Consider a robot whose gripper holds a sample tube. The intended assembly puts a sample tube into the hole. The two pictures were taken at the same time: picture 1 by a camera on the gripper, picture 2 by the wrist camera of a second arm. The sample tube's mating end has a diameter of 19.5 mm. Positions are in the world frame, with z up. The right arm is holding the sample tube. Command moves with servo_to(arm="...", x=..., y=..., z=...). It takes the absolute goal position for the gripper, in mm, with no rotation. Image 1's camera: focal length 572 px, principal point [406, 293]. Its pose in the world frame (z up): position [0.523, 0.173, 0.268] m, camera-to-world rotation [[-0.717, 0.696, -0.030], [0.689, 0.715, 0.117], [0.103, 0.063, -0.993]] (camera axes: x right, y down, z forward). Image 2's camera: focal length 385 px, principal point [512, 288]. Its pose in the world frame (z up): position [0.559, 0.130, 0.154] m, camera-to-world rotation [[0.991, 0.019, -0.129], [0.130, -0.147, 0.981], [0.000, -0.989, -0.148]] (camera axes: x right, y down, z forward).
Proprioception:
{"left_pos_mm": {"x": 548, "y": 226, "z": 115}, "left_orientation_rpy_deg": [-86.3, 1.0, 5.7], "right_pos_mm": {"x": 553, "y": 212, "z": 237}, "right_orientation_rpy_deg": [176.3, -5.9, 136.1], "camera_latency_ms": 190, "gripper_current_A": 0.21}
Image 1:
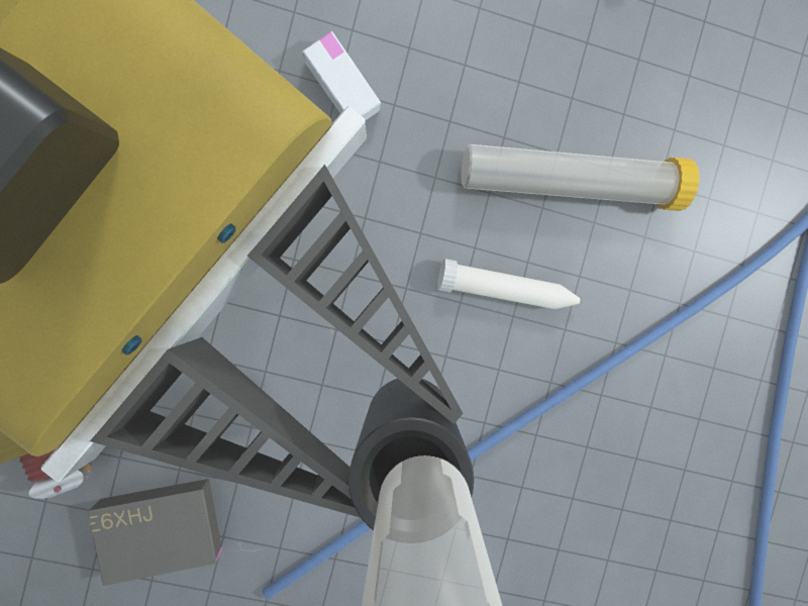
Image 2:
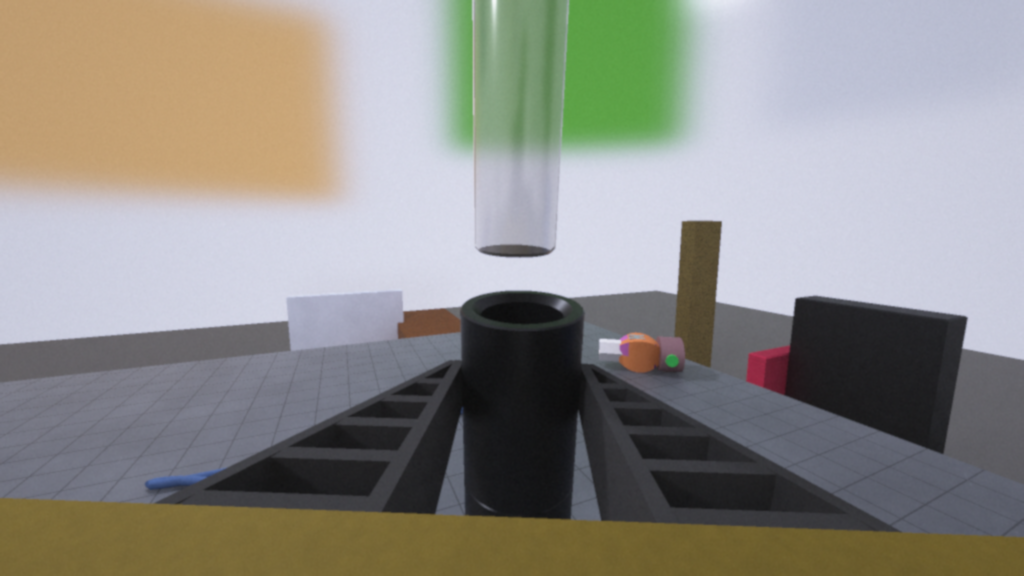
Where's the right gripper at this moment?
{"x": 553, "y": 212, "z": 237}
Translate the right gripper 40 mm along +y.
servo_to(arm="right", x=553, y=252, z=237)
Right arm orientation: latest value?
[176.3, -5.9, 136.1]
